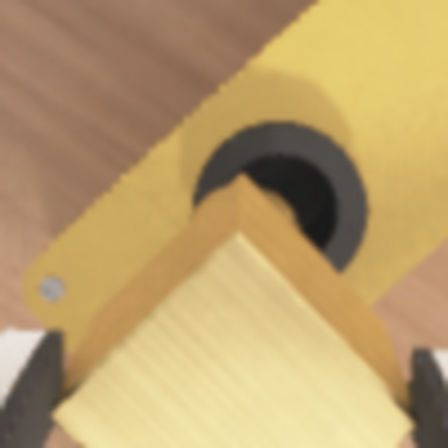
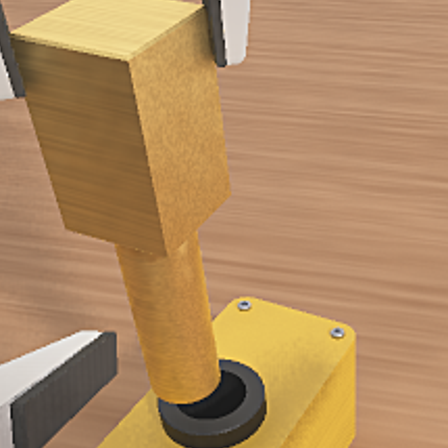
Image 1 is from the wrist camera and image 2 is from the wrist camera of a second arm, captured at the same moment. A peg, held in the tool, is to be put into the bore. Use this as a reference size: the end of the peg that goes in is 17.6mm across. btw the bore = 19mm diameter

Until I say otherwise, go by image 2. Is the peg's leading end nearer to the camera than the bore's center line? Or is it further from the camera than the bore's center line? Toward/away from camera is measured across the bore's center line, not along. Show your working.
Tip at (185, 377), bore at (211, 394)
Gap along the axis ≈ 11.1 mm
Pushed straight in, it lands at (192, 408)
Its miss has a component of 10.5 px nearer to the camera
Scale that way ≈ 2.64 px/mm
Offset = 10.5 / 2.64 = 4.0 mm
Final answer: Nearer
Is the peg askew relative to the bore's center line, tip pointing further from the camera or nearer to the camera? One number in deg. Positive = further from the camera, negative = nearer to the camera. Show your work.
Tip at (185, 377)
50 mm back along its center line: (149, 207)
If it were straight, that would be at (148, 202)
The difference has a component of 5.0 px nearer to the camera
At about 2.45 px/mm, that's 5.0 / 2.45 = 2.0 mm
Its rear end leans asin(2.0 / 50) = 2° that way, so its tip points further from the camera
Final answer: 2
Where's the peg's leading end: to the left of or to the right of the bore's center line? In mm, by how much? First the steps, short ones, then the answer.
Tip at (185, 377), bore at (211, 394)
Gap along the axis ≈ 11.1 mm
Pushed straight in, it lands at (192, 408)
Its miss has a component of 21.5 px to the left
Scale that way ≈ 3.82 px/mm
Offset = 21.5 / 3.82 = 5.6 mm
Final answer: Left, 5.6 mm
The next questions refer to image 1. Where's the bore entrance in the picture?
(280, 211)
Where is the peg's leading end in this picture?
(242, 241)
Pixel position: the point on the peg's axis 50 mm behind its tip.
(238, 320)
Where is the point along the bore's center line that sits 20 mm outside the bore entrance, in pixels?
(283, 228)
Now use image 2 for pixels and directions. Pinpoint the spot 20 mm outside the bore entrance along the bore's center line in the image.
(200, 336)
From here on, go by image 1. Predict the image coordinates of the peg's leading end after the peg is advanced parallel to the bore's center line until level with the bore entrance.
(243, 231)
